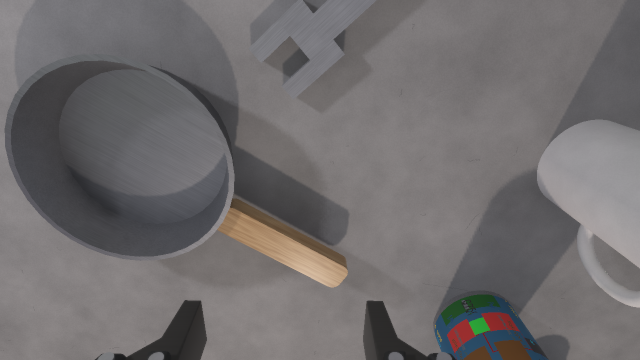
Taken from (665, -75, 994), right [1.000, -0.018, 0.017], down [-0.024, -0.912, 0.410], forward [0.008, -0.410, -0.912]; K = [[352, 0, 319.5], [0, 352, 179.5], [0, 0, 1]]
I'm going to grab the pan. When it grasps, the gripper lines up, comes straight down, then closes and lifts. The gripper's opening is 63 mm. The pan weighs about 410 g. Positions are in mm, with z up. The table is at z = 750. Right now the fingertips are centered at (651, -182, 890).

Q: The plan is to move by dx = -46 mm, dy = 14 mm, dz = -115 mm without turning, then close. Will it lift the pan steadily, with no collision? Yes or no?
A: No
